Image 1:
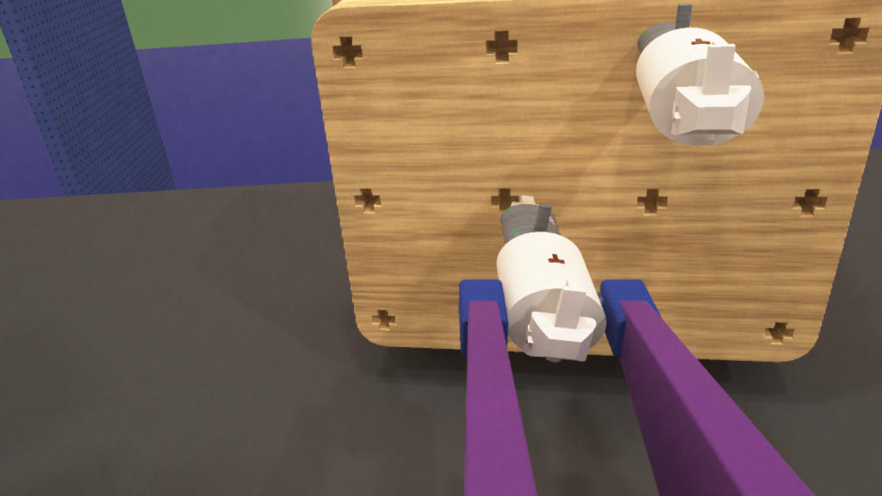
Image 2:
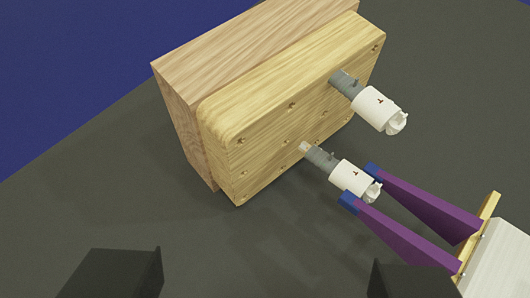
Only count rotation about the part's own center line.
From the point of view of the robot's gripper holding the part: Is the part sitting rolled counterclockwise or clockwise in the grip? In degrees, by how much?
clockwise, 7°
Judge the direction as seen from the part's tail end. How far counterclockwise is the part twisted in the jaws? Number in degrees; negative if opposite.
-7
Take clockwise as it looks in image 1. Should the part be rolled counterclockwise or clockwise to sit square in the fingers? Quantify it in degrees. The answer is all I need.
counterclockwise, 7°
